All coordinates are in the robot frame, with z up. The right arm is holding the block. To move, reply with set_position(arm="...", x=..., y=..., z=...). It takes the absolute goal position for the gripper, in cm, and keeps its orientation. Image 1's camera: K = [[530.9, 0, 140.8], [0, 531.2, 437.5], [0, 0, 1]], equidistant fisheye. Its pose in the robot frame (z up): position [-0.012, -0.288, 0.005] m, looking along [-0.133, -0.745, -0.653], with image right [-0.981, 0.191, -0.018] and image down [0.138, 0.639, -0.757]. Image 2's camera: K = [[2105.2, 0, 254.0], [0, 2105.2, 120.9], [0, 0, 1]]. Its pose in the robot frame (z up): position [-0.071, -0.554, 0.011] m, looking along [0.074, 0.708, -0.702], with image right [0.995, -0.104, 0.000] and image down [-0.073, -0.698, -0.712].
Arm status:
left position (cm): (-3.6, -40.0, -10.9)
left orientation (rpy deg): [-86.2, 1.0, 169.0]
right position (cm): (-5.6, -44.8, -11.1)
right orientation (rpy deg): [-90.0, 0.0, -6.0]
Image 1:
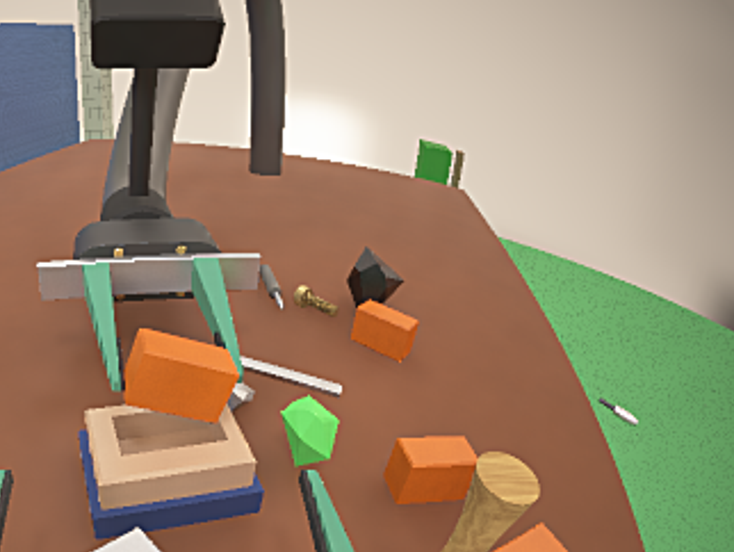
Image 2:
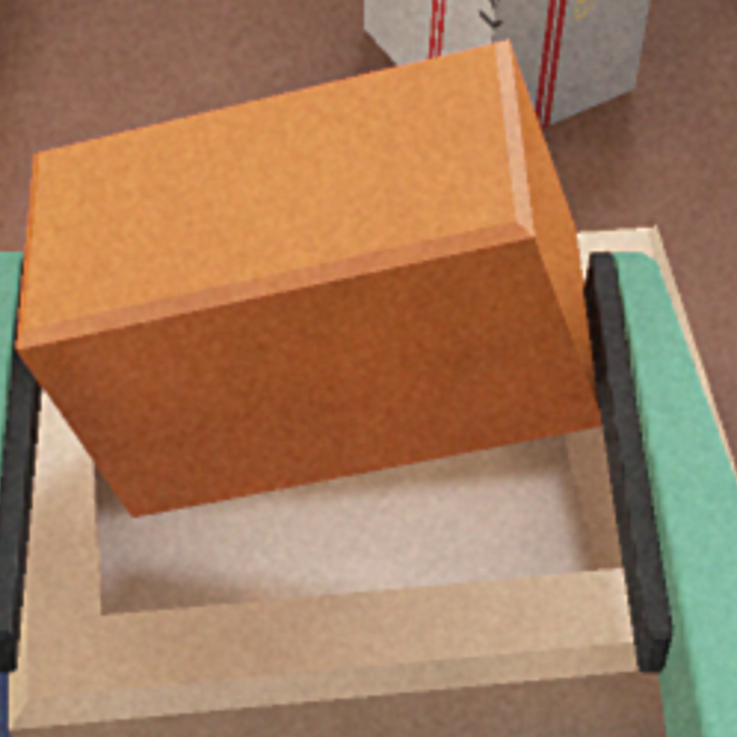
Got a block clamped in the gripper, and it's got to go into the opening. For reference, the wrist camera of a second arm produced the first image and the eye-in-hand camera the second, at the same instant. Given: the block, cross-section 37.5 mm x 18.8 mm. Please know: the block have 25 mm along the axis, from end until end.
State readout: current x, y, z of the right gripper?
(-5.6, -44.8, -11.1)

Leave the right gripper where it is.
set_position(arm="right", x=-5.6, y=-44.8, z=-11.1)

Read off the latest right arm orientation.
[-90.0, 0.0, -6.0]
